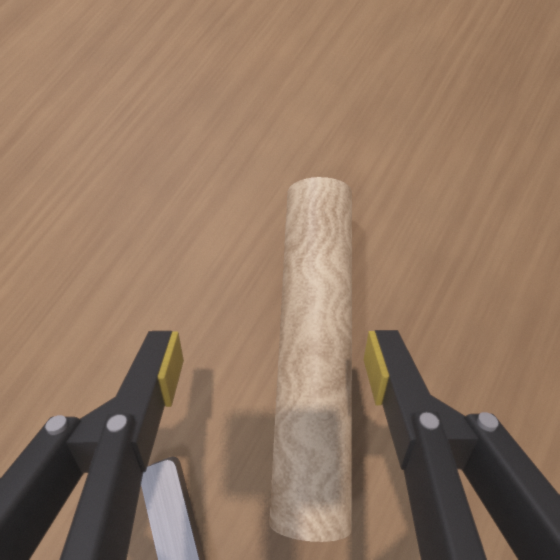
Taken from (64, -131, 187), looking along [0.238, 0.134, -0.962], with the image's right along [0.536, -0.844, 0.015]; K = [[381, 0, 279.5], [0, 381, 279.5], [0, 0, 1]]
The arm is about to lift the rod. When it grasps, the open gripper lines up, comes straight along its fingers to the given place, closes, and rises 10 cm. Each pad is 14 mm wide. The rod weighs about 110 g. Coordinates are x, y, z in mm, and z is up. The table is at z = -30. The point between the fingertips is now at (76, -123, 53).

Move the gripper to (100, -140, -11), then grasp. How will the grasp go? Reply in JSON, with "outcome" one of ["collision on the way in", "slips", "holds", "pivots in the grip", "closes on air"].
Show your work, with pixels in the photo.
Open fingertips: (264, 337) and (387, 336)
Their height above the table: 19 mm
Way in: clear.
The fingers overlap it by 36 mm from their tips.
Width at the pads: 36 mm
Once gripped, the pads press on it head-on.
Weight: about 110 g
Center of mass: (315, 340)
The pads can hold that.
Answer: {"outcome": "holds"}
